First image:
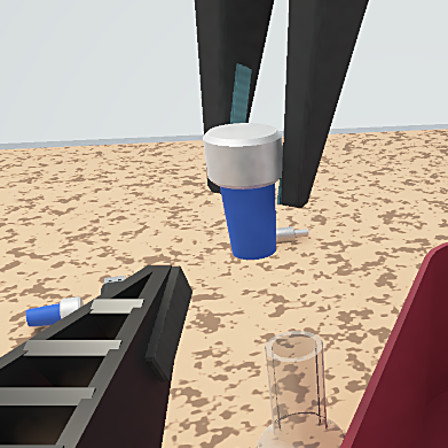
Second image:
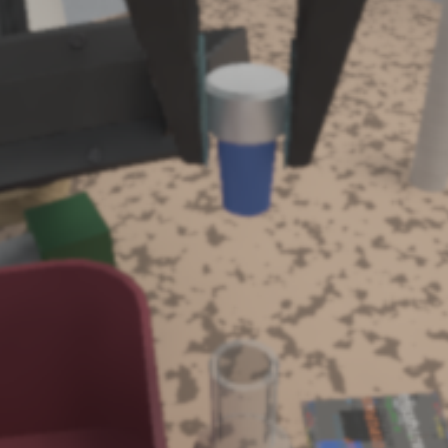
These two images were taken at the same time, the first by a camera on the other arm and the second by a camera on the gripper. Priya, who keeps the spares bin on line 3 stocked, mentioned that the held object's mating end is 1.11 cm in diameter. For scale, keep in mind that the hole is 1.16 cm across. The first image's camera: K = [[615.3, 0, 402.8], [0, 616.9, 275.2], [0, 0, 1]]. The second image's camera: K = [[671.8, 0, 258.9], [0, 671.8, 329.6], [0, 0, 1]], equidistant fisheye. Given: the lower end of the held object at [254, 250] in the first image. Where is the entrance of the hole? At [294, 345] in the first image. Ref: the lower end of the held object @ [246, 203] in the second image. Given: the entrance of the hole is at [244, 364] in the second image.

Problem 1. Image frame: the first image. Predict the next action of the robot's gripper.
Shift the held object 7 mm right and 10 mm away from the camera. Then push it straight in.
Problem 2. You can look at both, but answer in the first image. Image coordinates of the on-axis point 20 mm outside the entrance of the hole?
[289, 277]
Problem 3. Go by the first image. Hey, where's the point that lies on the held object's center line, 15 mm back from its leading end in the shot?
[247, 185]
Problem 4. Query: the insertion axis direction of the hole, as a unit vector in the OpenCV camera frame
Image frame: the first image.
[-0.02, 0.90, 0.44]
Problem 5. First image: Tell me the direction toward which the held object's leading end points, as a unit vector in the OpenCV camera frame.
[-0.02, 0.89, 0.46]
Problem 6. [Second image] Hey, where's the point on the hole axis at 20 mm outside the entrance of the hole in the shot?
[244, 293]
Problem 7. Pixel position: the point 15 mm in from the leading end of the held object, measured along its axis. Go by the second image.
[246, 135]
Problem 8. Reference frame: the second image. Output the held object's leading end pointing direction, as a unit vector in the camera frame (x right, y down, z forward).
[-0.02, 0.72, 0.69]
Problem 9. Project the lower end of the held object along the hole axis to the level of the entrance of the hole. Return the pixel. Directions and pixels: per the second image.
[244, 322]
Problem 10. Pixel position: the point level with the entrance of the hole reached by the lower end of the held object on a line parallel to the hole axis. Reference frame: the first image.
[266, 371]
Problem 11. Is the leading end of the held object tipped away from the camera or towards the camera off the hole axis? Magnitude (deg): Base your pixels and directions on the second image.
1° towards
